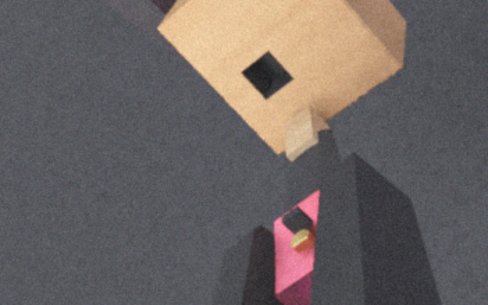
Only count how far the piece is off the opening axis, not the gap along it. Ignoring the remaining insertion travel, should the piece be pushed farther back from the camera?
No.
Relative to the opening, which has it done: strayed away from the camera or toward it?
away
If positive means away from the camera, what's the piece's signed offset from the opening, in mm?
+4 mm
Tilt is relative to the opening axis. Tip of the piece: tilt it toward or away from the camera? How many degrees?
Toward, 3°
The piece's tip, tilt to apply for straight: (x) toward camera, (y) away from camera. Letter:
x
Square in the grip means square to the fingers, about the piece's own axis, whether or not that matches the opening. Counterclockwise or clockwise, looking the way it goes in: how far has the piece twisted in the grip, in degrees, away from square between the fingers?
clockwise, 6 degrees
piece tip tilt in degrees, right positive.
-9
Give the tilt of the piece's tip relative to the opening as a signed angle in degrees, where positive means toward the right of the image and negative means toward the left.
-9°
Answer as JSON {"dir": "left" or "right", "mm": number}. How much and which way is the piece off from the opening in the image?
{"dir": "right", "mm": 7}
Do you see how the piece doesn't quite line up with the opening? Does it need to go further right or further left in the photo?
It needs to go further left.
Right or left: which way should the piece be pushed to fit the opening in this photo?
It should be pushed to the left.
